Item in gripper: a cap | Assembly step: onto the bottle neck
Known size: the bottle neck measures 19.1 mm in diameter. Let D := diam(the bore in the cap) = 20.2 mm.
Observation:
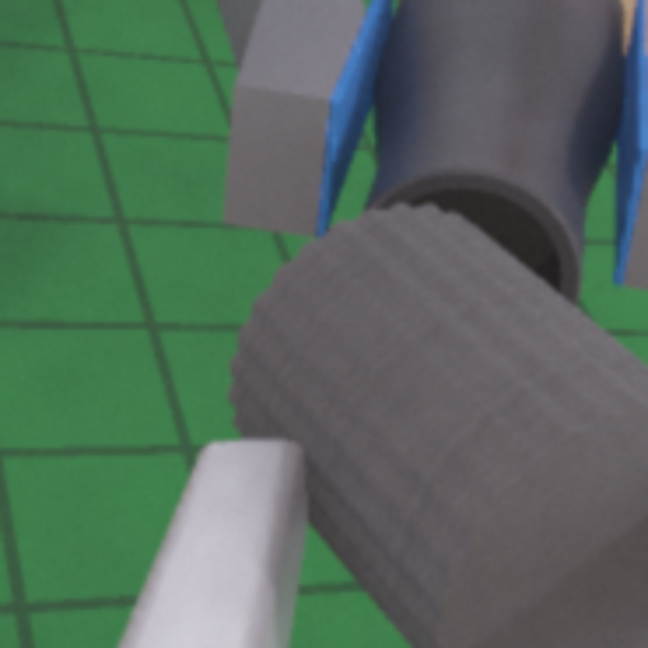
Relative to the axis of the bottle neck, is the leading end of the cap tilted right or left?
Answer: Left

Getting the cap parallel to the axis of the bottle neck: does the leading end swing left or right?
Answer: Right

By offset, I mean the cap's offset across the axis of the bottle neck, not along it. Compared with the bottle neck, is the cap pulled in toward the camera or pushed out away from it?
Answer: Pushed out

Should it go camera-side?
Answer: Yes.

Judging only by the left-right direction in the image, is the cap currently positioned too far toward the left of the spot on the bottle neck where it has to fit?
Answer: Yes

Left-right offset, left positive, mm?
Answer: 6.0 mm

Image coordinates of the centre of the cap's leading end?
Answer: (371, 346)

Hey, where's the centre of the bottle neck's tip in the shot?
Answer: (465, 274)

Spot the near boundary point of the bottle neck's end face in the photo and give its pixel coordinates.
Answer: (490, 172)

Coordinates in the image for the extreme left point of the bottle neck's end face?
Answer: (351, 248)

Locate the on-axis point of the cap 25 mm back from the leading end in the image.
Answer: (556, 527)

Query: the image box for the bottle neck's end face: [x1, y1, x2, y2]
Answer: [349, 168, 582, 374]

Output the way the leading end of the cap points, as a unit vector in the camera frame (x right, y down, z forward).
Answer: [-0.56, -0.40, 0.73]

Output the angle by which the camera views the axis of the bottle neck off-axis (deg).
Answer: 29.5°

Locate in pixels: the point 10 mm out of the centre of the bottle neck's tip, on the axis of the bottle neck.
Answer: (453, 338)

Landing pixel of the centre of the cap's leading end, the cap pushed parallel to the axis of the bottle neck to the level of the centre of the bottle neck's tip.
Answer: (385, 296)

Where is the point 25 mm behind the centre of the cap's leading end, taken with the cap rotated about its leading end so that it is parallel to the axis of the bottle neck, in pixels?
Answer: (316, 549)

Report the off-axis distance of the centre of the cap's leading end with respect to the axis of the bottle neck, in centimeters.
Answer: 0.71 cm
